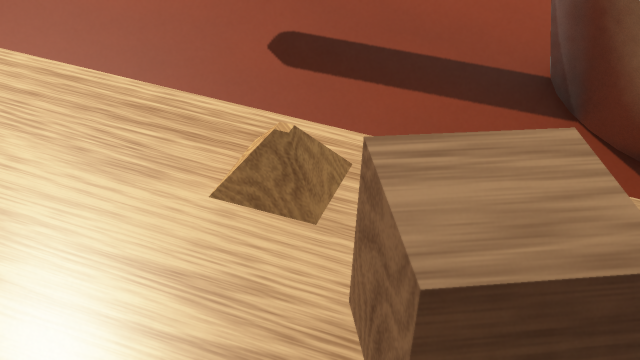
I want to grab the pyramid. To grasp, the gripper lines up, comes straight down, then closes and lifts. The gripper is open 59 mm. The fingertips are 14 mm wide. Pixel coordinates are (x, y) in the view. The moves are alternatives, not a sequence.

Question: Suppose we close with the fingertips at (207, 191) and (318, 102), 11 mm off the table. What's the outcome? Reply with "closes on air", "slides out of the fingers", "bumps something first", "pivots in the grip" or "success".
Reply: slides out of the fingers

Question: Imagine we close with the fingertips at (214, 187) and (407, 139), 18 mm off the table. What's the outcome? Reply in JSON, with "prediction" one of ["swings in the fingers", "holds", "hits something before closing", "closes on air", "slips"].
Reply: {"prediction": "closes on air"}

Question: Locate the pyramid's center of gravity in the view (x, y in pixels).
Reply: (283, 165)
